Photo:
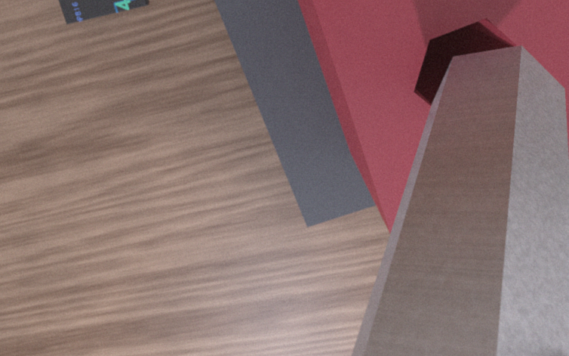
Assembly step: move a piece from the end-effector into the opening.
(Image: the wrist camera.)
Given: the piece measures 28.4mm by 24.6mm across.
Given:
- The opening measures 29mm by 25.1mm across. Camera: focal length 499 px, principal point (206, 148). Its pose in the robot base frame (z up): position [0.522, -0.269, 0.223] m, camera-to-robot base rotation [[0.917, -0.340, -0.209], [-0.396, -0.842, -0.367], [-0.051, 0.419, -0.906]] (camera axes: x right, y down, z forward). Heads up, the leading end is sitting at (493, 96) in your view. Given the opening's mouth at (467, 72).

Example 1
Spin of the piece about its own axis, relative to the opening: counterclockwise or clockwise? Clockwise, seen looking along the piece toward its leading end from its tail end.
clockwise
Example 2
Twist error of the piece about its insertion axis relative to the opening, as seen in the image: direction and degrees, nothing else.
clockwise 2°
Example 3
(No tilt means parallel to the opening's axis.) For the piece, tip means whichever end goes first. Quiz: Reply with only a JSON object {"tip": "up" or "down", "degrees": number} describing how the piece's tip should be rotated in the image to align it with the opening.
{"tip": "down", "degrees": 12}
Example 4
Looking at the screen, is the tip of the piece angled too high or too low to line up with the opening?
Too high
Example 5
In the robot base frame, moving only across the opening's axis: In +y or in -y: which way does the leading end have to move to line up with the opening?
+y
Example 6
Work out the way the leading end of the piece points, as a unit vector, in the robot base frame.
[0.47, 0.03, -0.88]
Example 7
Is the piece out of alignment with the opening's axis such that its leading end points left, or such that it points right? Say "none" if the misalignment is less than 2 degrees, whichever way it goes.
right
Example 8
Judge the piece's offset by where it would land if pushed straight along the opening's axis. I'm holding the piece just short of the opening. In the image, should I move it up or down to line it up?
up
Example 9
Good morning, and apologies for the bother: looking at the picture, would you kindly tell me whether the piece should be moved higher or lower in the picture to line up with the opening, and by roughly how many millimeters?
Higher, by 2.0 mm
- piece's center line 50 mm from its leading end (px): (473, 233)
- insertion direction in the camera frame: [0.05, -0.42, 0.91]
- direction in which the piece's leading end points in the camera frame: [0.47, -0.55, 0.69]
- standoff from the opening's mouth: 14.4 mm
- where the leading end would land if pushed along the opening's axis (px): (468, 79)
